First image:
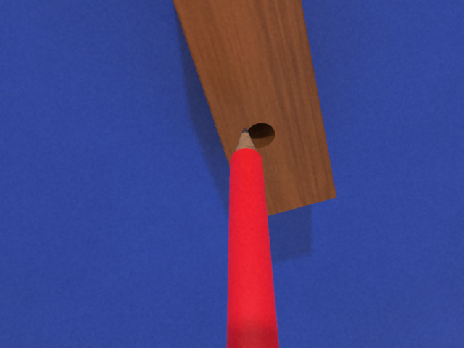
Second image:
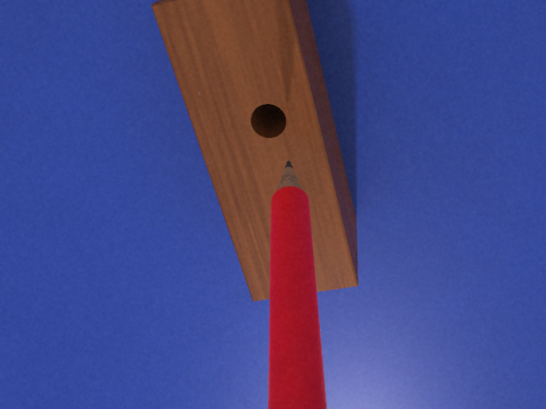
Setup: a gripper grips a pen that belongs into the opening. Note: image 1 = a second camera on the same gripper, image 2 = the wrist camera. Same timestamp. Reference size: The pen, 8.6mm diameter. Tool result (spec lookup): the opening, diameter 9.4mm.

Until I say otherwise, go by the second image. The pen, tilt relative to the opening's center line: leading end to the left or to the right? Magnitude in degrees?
Left, 7°

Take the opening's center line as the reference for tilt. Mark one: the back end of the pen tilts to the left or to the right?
right

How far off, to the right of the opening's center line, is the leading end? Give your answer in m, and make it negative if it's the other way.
0.0078

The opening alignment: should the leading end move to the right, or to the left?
Left

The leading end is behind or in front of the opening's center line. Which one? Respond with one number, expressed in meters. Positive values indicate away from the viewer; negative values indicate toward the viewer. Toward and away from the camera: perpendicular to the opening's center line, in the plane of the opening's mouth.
0.0061

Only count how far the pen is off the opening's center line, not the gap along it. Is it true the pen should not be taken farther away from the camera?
Yes

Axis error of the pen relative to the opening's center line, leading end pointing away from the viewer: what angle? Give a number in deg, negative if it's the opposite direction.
-3
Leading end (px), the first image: (244, 128)
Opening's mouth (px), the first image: (260, 135)
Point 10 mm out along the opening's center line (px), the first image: (265, 153)
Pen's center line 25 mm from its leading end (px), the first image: (246, 174)
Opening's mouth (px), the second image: (268, 121)
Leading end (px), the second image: (288, 162)
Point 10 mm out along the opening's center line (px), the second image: (263, 135)
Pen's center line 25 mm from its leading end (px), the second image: (290, 216)
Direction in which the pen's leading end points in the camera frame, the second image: [0.01, -0.54, 0.84]
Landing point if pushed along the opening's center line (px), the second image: (291, 150)
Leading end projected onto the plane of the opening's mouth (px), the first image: (241, 115)

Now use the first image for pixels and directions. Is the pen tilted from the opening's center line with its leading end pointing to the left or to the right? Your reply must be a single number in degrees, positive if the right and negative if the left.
5
